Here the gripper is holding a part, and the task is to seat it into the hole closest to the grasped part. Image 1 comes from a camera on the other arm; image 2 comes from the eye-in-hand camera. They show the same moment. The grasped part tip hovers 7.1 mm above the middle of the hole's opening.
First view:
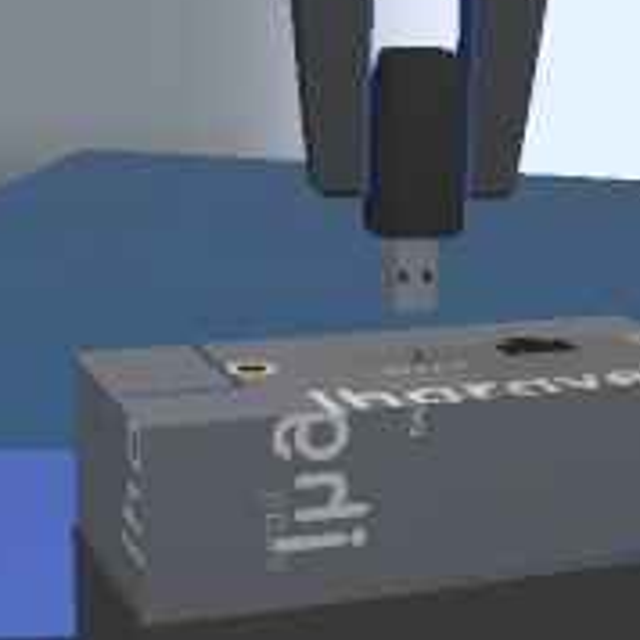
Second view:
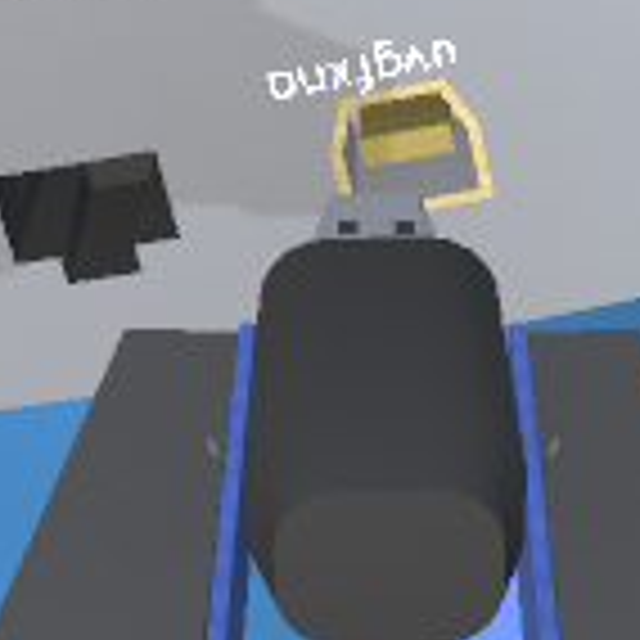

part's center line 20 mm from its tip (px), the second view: (381, 389)
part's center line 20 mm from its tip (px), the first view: (414, 176)
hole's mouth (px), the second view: (407, 150)
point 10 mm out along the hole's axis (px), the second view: (410, 218)
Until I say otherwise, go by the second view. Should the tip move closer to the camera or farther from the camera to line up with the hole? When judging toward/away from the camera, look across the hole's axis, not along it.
closer
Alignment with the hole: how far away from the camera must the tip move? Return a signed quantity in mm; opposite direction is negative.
-3.2
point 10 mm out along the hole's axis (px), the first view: (399, 292)
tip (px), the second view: (375, 241)
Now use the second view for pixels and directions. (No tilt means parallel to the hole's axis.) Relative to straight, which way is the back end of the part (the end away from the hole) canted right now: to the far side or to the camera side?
Camera side
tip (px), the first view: (409, 306)
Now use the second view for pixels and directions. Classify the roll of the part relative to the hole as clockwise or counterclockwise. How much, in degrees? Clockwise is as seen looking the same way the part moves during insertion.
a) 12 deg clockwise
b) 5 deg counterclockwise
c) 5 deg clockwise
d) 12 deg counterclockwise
a
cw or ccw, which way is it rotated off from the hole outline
cw
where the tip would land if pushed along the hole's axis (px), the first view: (407, 351)
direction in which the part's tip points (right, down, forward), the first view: [-0.05, 0.97, 0.25]
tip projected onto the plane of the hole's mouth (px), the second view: (374, 192)
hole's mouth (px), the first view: (397, 357)
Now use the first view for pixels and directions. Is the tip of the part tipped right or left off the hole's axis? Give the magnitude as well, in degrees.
0 deg
